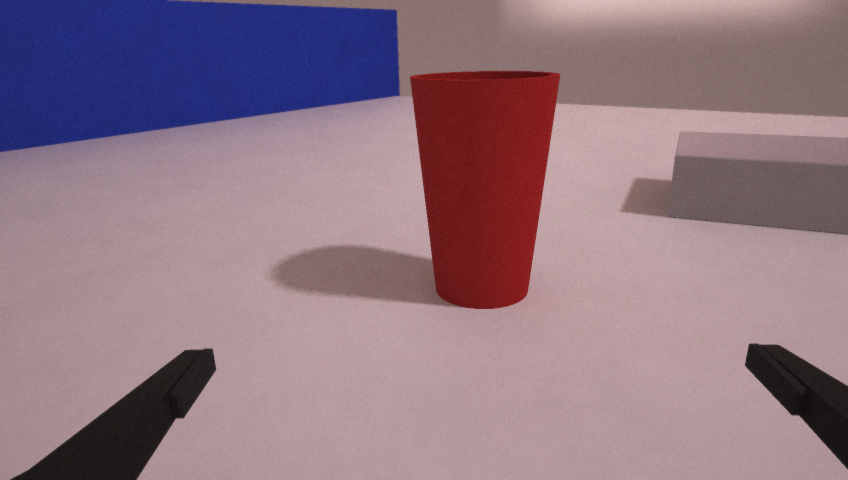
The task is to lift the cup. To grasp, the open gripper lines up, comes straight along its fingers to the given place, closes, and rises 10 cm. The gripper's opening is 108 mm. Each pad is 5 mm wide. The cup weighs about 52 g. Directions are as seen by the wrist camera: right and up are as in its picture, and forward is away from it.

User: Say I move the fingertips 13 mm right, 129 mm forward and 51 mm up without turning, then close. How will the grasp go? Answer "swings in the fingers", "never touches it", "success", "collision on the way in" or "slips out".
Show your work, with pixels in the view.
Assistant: Open fingertips: (354, 180) and (603, 176)
Their height above the table: 55 mm
Way in: clear.
The fingers overlap it by 22 mm from their tips.
Width at the pads: 52 mm
Once gripped, the pads press on it about 20° from head-on.
Weight: about 52 g
Center of mass: (482, 191)
The pads can hold that.
Answer: success
